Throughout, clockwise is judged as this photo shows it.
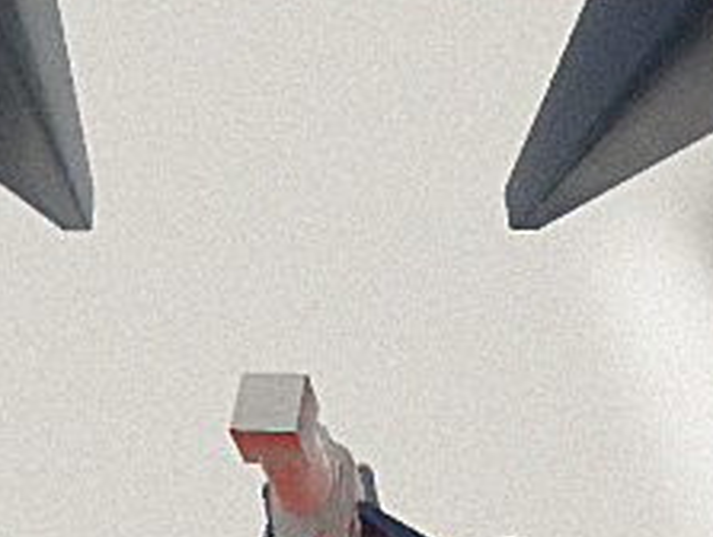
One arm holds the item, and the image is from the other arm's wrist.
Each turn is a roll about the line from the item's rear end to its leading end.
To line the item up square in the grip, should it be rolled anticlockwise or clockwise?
anticlockwise

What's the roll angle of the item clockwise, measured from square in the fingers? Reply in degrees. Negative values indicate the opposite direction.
+16
